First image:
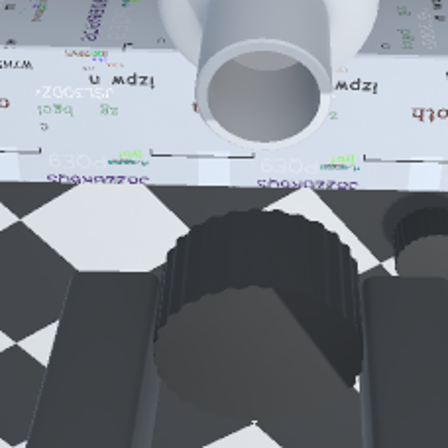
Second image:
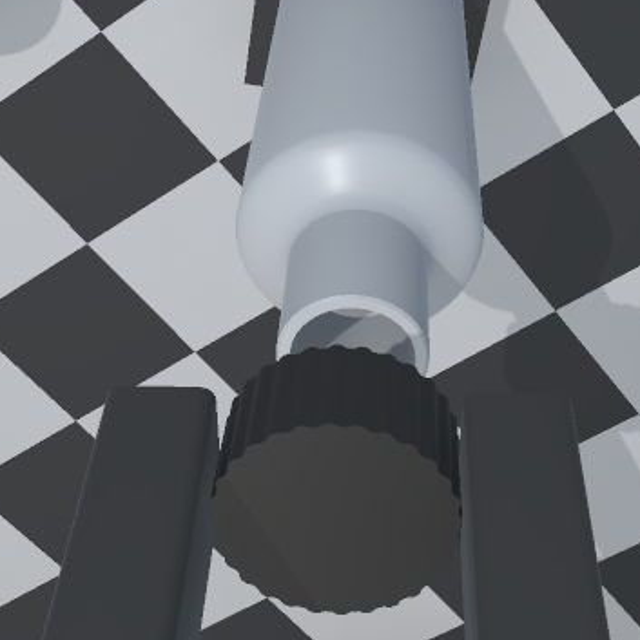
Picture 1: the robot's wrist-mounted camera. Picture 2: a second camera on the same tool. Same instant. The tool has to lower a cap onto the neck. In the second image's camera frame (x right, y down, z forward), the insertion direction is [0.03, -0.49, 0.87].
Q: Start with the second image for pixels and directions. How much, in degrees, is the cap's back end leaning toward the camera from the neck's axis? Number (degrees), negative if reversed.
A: 3
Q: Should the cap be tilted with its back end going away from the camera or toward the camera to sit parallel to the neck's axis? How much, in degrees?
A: Away, 3°
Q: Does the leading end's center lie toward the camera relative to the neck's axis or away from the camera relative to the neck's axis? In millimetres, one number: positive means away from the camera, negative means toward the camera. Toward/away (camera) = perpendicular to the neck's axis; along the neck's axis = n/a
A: -10
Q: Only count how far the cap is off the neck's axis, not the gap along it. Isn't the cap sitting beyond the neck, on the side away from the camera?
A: No
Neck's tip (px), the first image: (263, 98)
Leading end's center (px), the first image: (260, 279)
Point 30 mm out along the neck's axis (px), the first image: (257, 247)
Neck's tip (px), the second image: (352, 358)
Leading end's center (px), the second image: (342, 440)
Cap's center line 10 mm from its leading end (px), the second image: (336, 507)
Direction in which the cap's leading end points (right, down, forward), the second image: [0.04, -0.45, 0.89]
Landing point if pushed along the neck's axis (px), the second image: (351, 294)
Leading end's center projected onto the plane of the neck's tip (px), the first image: (265, 153)
